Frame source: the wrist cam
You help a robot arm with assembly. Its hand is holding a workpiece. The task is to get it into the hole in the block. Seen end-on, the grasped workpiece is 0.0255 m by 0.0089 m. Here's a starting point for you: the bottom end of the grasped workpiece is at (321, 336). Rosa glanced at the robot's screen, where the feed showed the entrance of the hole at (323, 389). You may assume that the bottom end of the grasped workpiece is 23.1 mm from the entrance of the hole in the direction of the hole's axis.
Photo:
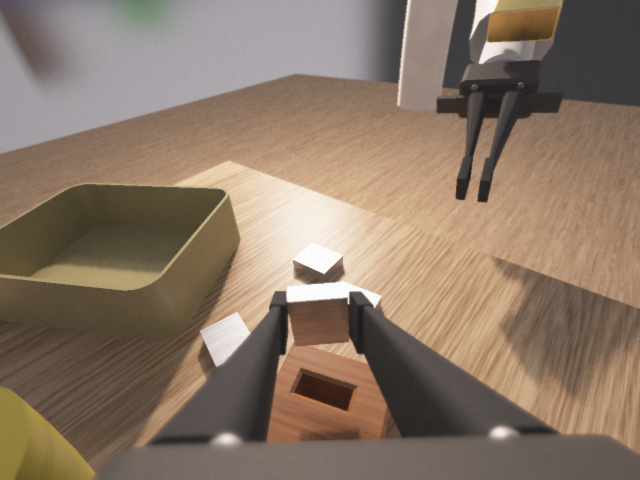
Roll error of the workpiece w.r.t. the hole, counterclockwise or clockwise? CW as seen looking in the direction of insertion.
counterclockwise
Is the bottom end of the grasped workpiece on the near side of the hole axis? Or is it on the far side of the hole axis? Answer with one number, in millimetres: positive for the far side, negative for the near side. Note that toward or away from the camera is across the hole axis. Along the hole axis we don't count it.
14
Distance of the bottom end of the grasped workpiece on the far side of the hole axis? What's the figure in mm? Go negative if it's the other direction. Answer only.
14
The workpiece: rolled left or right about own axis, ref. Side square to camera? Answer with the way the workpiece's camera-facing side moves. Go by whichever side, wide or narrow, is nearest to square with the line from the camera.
left
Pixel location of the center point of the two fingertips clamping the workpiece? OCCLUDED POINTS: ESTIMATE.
(318, 312)
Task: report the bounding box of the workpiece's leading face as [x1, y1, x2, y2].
[295, 327, 349, 346]
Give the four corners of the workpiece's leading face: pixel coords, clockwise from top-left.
(295, 331), (347, 327), (349, 342), (295, 346)
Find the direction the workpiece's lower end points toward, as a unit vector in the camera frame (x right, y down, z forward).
[0.07, 0.79, 0.61]
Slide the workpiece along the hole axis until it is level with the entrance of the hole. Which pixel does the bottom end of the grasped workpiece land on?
(324, 363)
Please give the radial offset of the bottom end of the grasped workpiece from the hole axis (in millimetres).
14
